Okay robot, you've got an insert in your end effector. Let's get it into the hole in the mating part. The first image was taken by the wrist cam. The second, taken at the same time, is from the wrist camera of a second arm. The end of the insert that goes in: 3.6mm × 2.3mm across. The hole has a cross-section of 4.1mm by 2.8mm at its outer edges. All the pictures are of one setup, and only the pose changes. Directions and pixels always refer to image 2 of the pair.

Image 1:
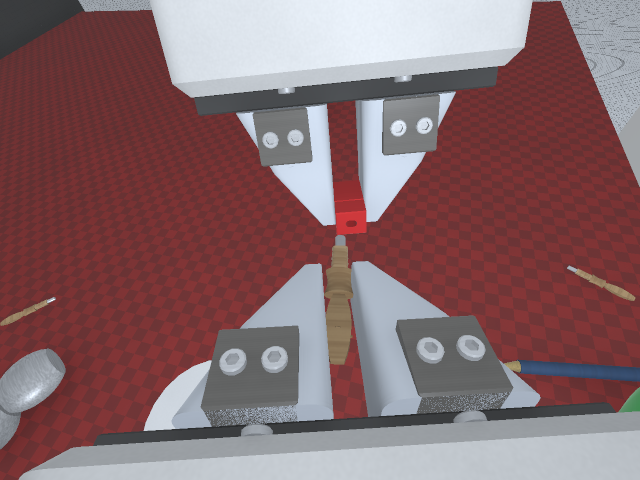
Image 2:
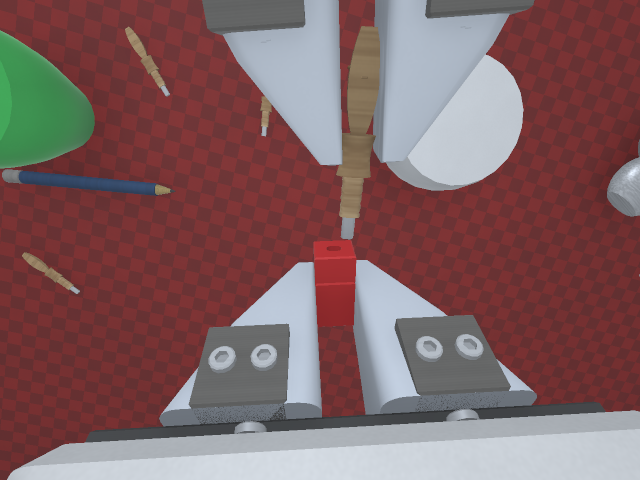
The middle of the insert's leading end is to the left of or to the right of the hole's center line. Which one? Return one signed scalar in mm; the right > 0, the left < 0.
3.6
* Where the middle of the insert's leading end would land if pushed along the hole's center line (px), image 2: (346, 238)

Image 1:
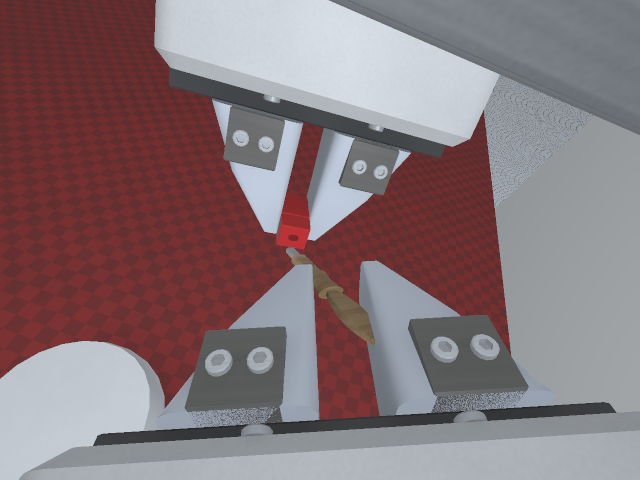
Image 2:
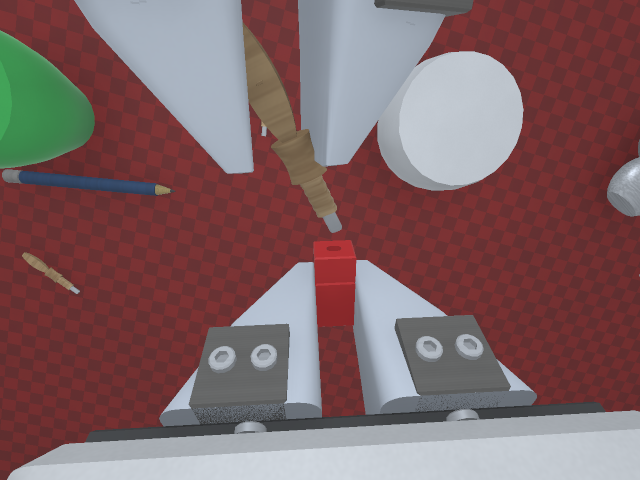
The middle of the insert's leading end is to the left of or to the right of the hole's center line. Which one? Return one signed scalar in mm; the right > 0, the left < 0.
0.6
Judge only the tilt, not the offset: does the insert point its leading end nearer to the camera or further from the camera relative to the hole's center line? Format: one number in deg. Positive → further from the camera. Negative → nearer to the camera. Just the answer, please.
17.8
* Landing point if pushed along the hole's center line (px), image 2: (336, 244)
